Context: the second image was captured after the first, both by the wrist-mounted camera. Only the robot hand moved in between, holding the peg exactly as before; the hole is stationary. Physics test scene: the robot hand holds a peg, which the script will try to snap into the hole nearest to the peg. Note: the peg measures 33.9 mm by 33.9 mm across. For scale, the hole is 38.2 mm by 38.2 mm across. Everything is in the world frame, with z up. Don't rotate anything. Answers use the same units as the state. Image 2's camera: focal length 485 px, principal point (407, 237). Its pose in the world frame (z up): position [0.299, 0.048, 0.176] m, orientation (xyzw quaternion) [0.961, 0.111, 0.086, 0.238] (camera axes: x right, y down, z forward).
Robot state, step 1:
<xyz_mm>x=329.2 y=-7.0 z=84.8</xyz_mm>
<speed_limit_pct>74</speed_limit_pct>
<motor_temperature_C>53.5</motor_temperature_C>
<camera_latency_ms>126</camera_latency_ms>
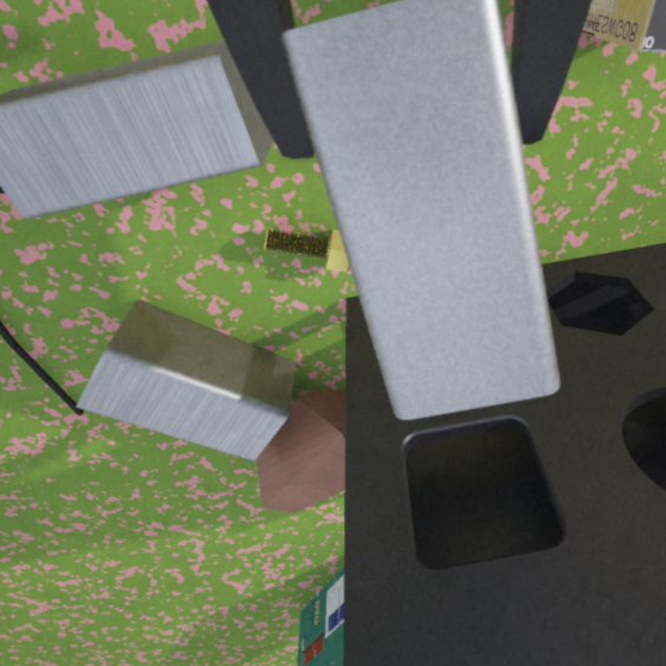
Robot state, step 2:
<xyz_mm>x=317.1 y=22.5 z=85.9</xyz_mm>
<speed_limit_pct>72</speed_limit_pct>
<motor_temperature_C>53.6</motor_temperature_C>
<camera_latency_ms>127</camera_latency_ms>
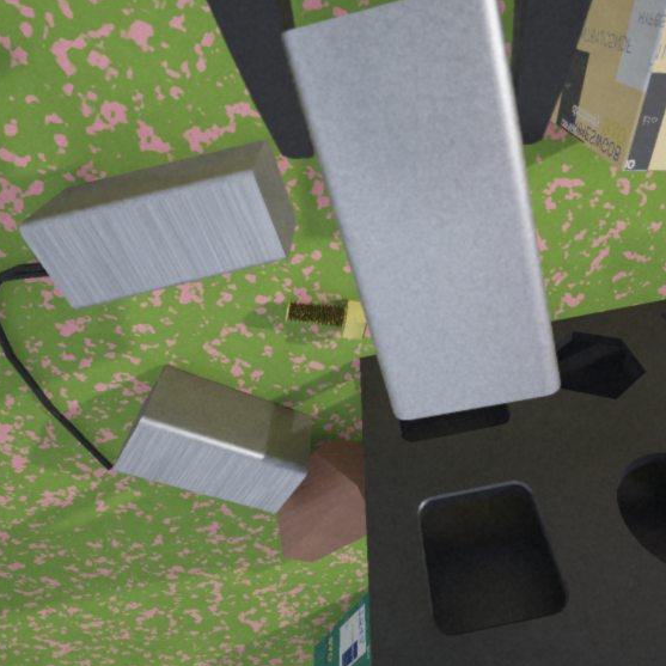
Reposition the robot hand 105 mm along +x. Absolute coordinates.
x=422.1 y=22.5 z=85.9

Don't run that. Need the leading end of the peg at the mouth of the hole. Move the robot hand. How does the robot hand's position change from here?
x=29.5 y=-72.2 z=0.5

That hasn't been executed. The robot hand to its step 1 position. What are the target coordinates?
x=329.2 y=-7.0 z=84.8
